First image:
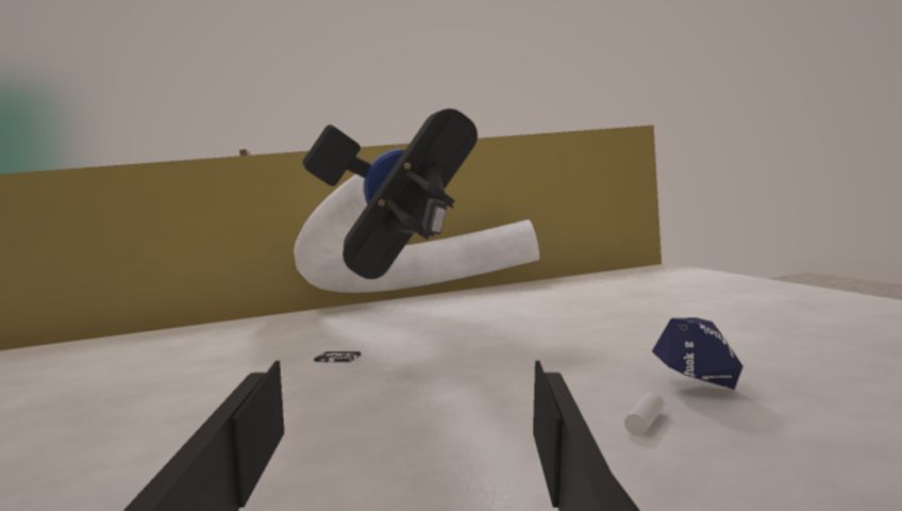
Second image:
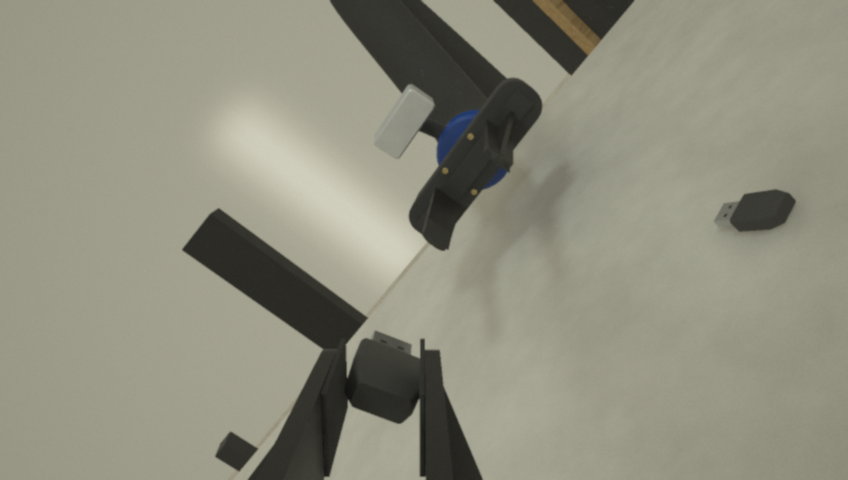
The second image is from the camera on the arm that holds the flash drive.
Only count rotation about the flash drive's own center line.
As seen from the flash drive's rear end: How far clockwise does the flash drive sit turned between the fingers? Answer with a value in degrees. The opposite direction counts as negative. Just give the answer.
+22.3
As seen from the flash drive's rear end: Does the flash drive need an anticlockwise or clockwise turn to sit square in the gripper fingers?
Anticlockwise
